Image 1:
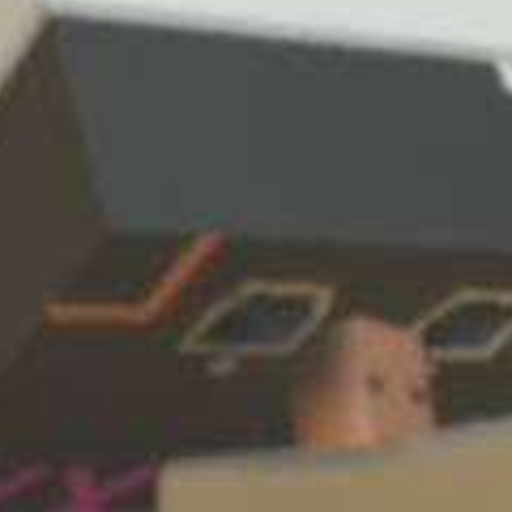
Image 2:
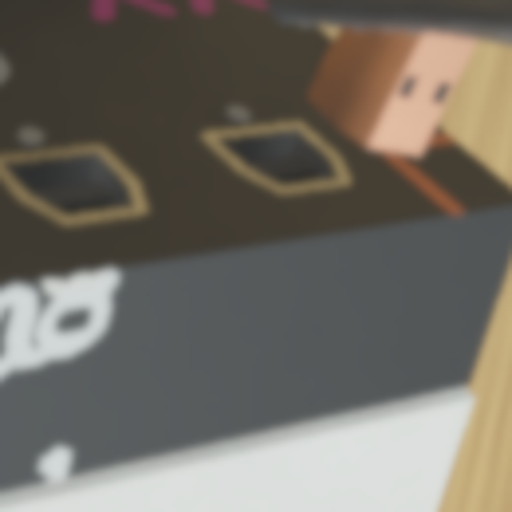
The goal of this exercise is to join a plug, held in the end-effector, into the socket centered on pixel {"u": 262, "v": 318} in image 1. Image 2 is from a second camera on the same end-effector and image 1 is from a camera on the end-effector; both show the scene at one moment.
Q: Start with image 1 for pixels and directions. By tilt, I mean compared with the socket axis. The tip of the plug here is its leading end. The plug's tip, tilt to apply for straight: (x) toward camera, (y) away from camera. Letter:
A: x

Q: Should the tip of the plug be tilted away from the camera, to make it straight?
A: No

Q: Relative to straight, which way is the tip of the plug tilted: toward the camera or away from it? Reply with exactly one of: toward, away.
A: away

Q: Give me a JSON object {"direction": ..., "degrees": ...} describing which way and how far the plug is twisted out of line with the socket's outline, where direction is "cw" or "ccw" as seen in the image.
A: {"direction": "cw", "degrees": 4}

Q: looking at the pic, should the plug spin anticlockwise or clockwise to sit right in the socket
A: anticlockwise

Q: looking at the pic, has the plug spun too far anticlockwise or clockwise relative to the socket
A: clockwise

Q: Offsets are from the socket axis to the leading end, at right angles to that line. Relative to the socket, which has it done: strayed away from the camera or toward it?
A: toward

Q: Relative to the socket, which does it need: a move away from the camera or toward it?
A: away

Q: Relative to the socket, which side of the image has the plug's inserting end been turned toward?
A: Right

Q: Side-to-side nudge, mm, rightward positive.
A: -6 mm
